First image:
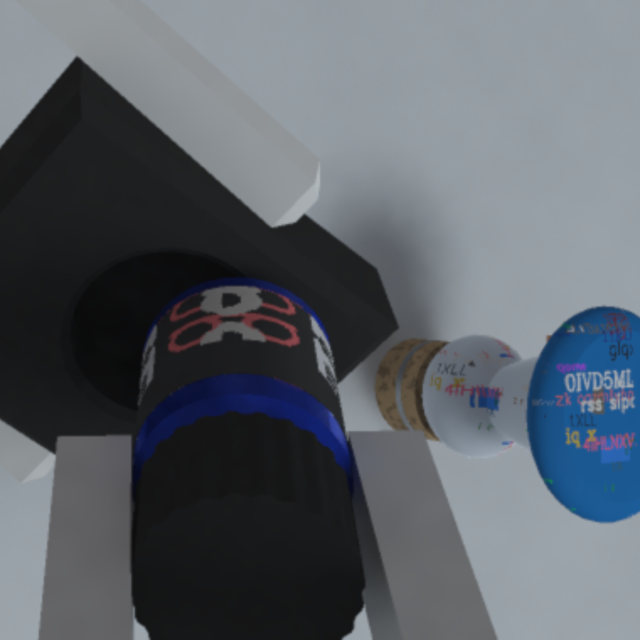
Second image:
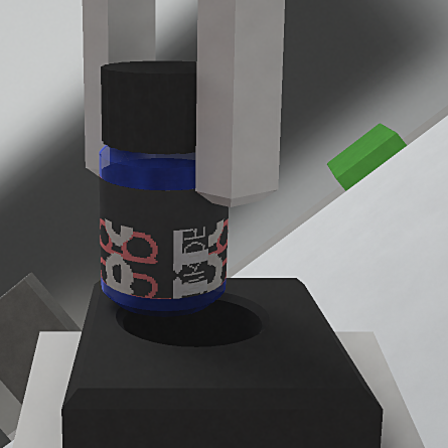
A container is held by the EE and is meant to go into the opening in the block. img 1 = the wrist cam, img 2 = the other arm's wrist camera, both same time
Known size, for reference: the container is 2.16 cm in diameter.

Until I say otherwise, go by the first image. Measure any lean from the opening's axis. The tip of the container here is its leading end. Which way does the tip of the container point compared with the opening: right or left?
Right
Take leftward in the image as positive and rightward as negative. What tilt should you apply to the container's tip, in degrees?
3°
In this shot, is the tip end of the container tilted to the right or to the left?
It's tilted to the right.
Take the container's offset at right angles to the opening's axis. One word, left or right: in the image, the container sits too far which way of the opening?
right
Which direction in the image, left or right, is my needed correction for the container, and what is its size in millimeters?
Left, 8.0 mm
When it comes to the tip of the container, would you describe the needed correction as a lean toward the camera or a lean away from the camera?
Toward
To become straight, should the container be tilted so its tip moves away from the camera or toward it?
It should be tilted so its tip moves toward the camera.
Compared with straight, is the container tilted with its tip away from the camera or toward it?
It's tilted with its tip away from the camera.
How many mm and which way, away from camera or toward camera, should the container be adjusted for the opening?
1.4 mm toward the camera.
